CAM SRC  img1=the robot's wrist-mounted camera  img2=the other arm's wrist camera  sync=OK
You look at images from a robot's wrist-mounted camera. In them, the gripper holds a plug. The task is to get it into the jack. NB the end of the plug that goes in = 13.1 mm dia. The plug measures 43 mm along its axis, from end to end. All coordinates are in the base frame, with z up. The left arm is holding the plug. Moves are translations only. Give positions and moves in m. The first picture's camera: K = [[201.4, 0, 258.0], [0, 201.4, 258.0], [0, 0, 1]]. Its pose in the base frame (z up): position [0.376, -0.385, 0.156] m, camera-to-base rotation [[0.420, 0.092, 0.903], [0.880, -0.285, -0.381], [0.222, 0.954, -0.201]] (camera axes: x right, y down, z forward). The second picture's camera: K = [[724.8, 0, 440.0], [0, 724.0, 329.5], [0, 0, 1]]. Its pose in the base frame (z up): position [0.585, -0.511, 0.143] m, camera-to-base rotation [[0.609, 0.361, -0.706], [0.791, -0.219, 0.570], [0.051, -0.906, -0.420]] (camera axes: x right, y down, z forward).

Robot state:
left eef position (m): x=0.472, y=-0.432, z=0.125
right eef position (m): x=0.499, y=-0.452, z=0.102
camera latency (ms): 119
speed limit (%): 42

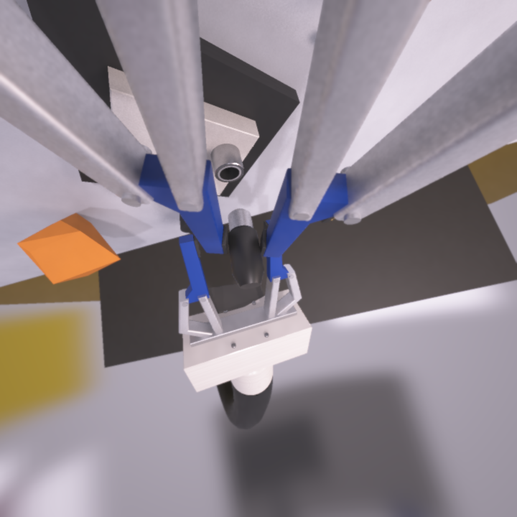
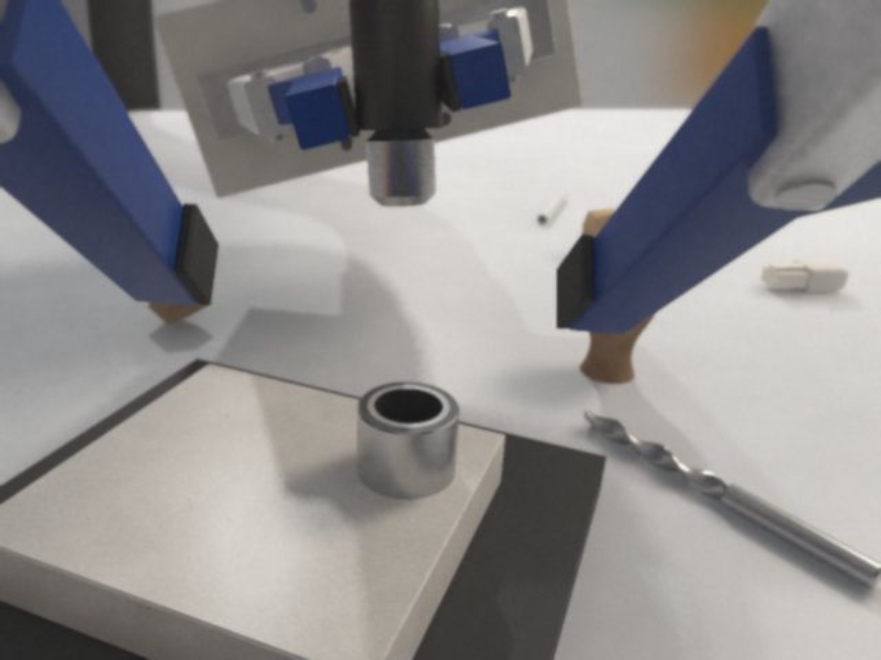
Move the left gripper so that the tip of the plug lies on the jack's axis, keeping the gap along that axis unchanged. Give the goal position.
x=0.485, y=-0.439, z=0.125
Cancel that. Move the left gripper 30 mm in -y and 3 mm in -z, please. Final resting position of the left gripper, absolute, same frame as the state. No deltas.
x=0.472, y=-0.462, z=0.122
